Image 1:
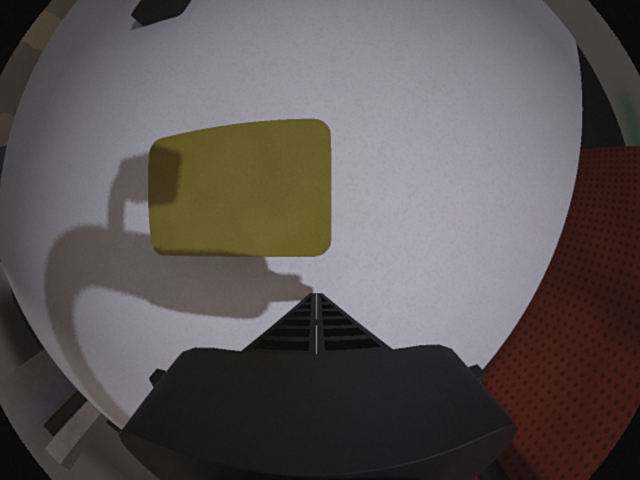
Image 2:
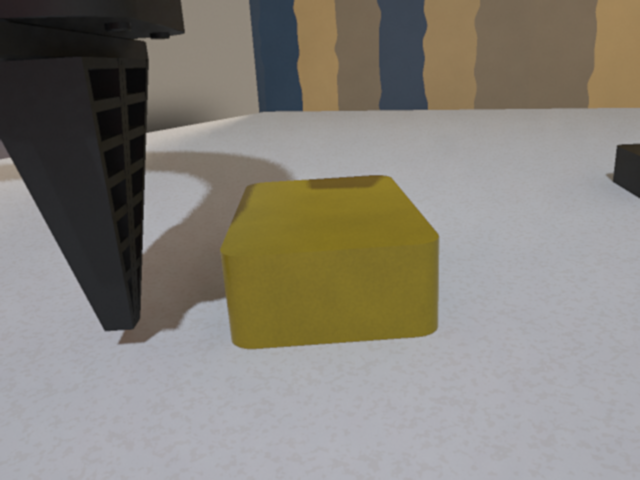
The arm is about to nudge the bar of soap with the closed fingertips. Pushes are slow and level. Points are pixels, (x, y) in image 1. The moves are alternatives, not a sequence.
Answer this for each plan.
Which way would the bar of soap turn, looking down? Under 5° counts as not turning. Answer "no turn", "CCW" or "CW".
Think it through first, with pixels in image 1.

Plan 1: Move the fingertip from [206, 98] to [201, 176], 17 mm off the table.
Center of mass: [235, 191]
Looking along the push, its line passes 16 mm right of the center of mass.
Pushing on the right turns it counterclockwise.
Answer: CCW

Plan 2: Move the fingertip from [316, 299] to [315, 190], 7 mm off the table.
Center of mass: [235, 191]
Looking along the push, its line passes 38 mm right of the center of mass.
Pushing on the right turns it counterclockwise.
Answer: CCW

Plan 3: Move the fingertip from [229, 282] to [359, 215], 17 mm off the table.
Center of mass: [235, 191]
Looking along the push, its line passes 37 mm right of the center of mass.
Pushing on the right turns it counterclockwise.
Answer: CCW
